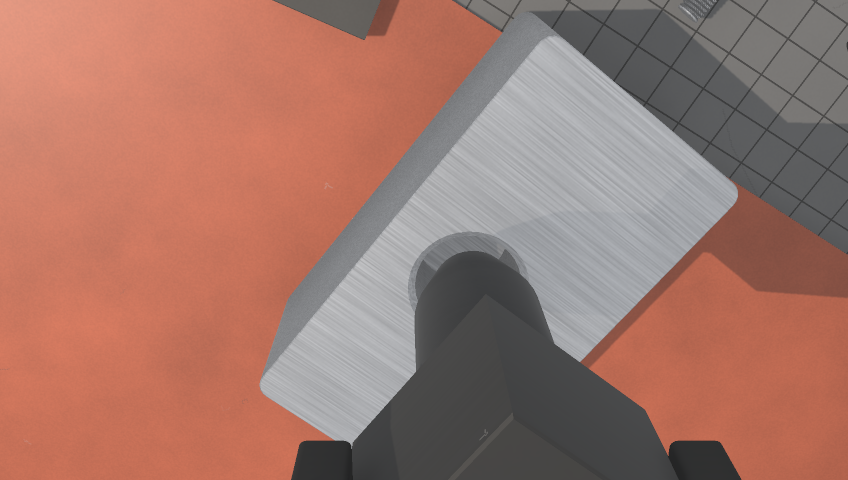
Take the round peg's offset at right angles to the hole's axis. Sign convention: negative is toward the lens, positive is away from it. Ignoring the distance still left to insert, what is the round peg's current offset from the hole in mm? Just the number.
-9.1
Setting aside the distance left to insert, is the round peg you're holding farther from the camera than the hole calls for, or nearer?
Nearer
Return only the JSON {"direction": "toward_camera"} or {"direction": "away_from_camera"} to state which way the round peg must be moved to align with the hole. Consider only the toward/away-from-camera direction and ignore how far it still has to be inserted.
{"direction": "away_from_camera"}
